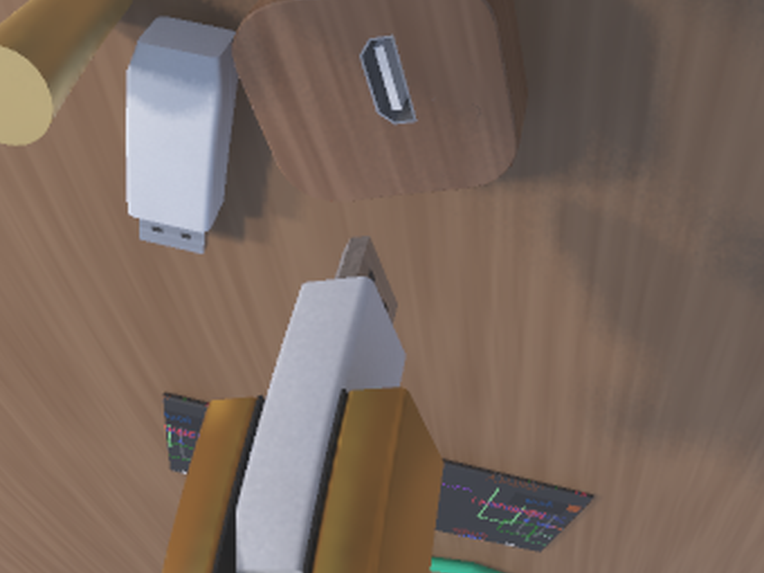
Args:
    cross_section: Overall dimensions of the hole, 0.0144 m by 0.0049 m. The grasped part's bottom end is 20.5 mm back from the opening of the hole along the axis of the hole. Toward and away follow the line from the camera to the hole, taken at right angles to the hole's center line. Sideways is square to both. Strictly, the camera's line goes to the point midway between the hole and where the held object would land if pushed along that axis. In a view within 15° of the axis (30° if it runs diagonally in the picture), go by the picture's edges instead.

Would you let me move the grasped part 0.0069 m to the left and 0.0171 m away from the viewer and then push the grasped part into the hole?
No. That move goes the wrong way. Move the grasped part 0.0069 m to the left and 0.0171 m toward the viewer. Then push it straight in.
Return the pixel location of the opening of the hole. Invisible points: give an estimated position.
(386, 82)
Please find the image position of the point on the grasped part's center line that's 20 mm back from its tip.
(338, 386)
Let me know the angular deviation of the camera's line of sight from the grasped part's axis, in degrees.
47.9°
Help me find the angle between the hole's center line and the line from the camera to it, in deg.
34.9°
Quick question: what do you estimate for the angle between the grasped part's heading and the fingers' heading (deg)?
0.0°
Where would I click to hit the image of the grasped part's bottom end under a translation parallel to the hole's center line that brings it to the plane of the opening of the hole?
(398, 179)
